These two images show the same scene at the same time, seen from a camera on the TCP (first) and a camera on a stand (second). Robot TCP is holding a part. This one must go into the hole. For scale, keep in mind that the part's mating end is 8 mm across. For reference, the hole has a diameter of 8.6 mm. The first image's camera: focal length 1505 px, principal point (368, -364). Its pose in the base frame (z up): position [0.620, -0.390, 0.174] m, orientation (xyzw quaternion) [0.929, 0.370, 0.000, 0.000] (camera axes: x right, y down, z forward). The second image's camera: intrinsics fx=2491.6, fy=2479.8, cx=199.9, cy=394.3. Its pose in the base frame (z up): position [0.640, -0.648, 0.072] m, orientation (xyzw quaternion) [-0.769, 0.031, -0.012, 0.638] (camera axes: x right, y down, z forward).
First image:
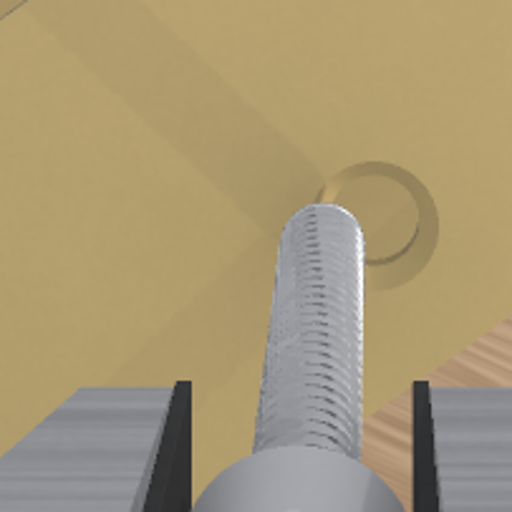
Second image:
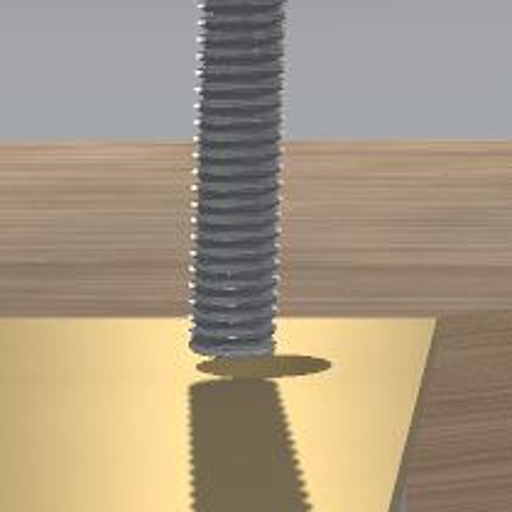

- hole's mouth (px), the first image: (374, 226)
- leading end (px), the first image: (322, 241)
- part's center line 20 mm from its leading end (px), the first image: (313, 361)
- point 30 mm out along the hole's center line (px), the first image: (375, 385)
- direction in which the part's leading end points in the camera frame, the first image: [0.01, -0.08, 1.00]
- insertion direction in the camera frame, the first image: [0.00, 0.00, 1.00]
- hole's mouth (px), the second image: (263, 365)
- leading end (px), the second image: (232, 349)
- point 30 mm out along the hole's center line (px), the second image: (258, 27)
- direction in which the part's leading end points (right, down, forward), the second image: [-0.03, 0.97, 0.24]
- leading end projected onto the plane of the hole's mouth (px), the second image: (232, 374)
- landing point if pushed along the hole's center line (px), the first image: (323, 232)

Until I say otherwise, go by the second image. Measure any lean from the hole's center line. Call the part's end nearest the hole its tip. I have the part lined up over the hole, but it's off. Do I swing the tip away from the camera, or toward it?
Toward the camera.

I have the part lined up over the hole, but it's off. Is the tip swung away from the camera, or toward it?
Away from the camera.

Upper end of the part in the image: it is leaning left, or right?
right

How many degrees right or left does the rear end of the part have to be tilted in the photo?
3° left.

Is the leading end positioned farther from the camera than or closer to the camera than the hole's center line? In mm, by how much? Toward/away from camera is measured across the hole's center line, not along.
3.9 mm closer
